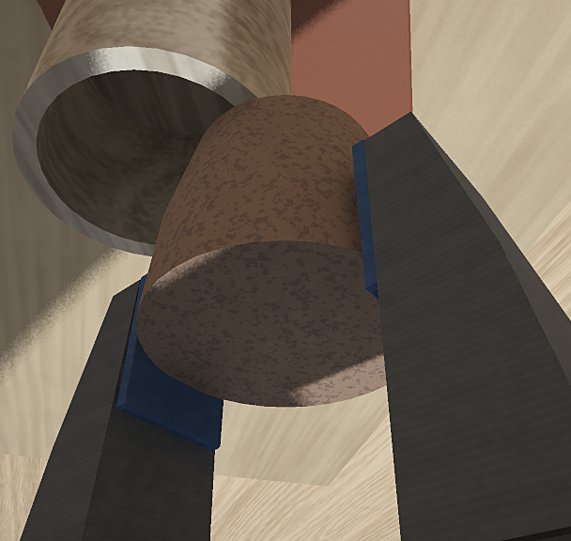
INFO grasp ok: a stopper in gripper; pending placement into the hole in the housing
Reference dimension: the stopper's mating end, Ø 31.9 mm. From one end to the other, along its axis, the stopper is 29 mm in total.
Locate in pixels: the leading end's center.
(285, 171)

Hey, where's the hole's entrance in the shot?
(155, 169)

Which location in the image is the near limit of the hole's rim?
(155, 71)

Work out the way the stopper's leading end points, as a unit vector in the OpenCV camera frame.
[0.00, -0.77, 0.63]

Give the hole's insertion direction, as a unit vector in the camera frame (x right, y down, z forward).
[0.00, -0.77, 0.63]

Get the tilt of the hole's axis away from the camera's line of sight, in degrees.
43

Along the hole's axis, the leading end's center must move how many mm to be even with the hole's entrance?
0 mm

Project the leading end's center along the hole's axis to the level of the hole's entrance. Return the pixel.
(285, 170)

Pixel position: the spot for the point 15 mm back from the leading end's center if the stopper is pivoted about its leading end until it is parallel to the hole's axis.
(285, 249)

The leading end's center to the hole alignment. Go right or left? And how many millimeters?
19 mm left

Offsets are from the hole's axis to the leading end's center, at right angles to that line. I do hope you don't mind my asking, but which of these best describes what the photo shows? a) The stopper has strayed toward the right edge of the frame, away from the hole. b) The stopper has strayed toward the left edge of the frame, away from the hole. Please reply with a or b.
a

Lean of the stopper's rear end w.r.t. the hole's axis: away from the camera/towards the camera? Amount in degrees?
0 deg

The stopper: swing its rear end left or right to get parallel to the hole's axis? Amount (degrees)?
0 deg
